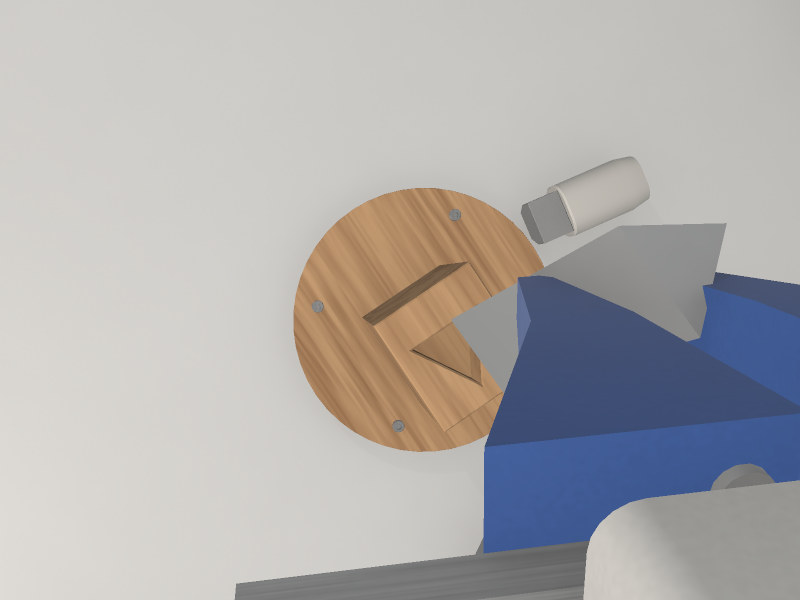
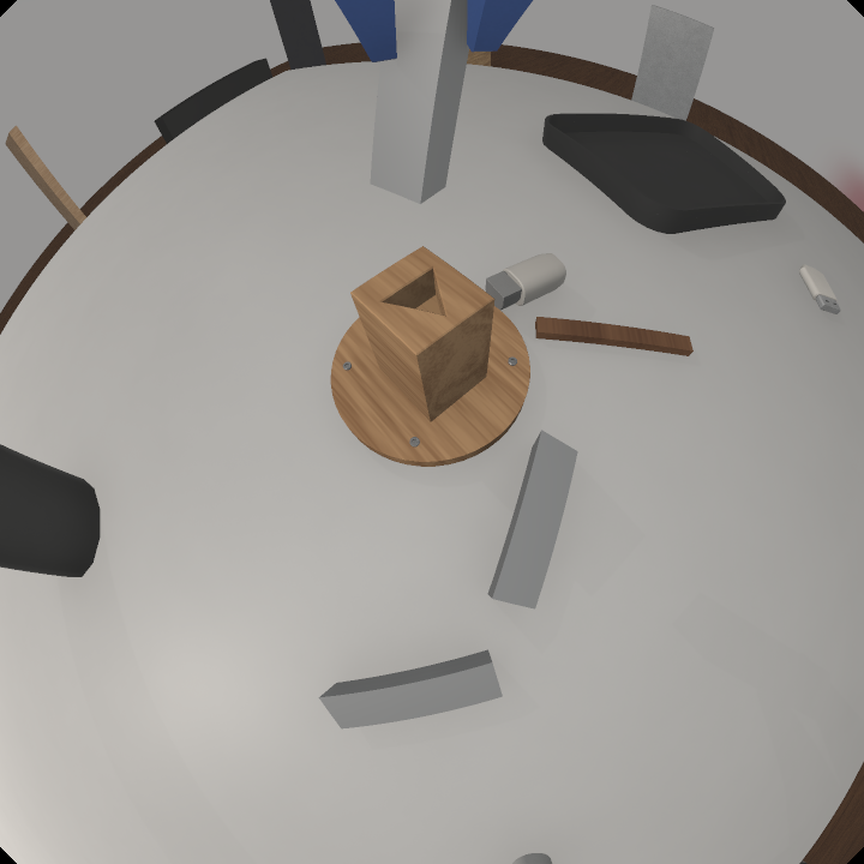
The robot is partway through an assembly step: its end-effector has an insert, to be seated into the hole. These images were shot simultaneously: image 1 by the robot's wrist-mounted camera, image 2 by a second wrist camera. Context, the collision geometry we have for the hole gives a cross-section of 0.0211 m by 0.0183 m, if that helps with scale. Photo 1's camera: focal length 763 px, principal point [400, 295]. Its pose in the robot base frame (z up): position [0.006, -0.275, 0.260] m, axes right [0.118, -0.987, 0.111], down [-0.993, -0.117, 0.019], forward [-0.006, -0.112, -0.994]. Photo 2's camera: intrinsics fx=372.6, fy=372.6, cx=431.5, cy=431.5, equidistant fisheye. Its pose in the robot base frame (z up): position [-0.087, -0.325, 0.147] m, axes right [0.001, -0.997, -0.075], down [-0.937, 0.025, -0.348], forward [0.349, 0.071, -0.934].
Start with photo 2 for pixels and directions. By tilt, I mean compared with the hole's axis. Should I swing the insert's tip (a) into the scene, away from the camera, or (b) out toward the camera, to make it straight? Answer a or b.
a
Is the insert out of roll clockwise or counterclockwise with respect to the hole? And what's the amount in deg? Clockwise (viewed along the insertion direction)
29° clockwise
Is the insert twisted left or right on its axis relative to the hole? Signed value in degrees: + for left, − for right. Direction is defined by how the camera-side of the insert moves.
29
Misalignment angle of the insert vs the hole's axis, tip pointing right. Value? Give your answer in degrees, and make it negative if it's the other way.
-13
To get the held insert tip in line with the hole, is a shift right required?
No
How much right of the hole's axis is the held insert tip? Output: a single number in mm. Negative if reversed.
2.0
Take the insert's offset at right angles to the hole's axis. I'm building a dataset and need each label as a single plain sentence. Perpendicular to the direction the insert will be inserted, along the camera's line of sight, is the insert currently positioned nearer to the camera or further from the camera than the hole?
It is positioned further from the camera.
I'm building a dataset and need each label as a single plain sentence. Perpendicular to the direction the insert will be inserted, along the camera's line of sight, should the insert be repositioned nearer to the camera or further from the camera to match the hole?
It should be repositioned nearer to the camera.
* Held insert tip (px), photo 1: [495, 342]
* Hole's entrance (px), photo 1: [457, 347]
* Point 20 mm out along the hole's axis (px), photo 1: [472, 354]
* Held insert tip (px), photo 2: [412, 190]
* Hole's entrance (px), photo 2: [420, 293]
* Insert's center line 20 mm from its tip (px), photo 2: [421, 115]
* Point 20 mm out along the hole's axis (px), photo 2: [412, 246]
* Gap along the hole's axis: 35.6 mm
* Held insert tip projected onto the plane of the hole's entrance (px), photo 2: [424, 282]
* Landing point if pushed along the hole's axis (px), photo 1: [464, 331]
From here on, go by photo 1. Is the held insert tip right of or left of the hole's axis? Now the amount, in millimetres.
2.0 mm right
